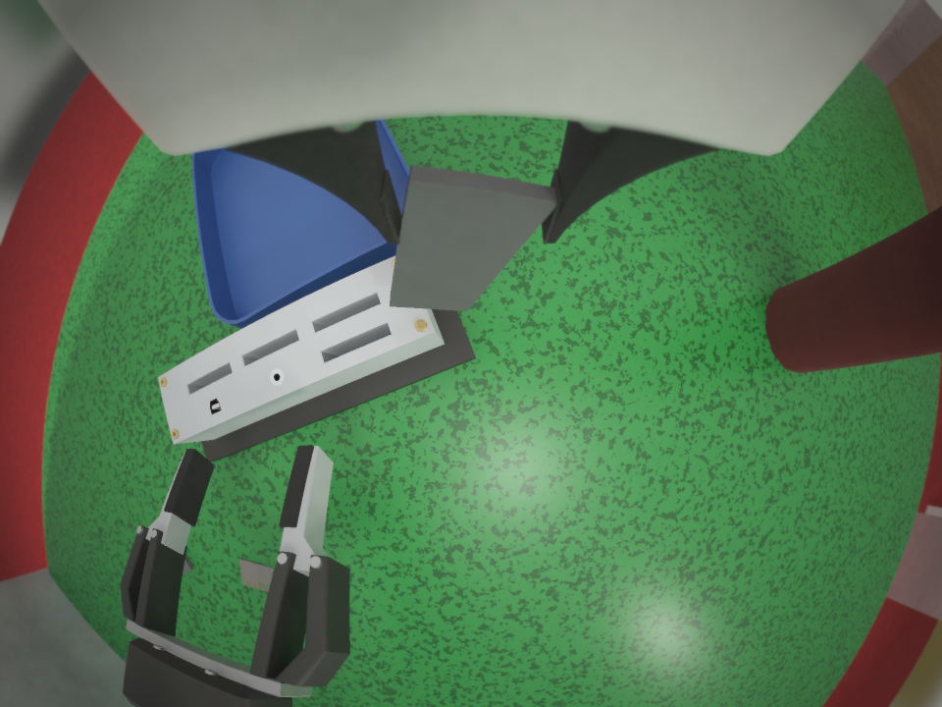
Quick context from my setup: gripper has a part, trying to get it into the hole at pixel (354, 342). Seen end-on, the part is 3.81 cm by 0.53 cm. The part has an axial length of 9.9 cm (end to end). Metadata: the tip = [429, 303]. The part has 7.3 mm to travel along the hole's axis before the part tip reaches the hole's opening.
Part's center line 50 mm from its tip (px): [448, 261]
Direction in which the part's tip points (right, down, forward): [-0.25, 0.19, 0.95]
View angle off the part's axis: 20°
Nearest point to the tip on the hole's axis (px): [349, 340]
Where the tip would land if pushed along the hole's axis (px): [431, 307]
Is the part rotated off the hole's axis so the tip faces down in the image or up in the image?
Down
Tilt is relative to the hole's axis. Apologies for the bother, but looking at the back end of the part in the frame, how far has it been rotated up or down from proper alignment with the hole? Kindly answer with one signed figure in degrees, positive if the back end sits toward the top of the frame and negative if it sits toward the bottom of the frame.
+4°
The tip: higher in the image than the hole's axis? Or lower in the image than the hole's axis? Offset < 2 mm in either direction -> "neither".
Higher
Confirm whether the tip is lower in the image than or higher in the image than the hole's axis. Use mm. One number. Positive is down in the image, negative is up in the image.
-17.7
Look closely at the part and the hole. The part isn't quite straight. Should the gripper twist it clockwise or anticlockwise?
anticlockwise
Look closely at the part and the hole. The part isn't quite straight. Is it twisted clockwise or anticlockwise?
clockwise
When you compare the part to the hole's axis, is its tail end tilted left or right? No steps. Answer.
Right
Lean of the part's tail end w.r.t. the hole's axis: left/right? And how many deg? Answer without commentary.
Right, 17°
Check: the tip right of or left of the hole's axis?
Right
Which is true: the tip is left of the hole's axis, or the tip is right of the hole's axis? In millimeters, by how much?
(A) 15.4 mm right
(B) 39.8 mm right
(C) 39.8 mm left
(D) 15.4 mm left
B
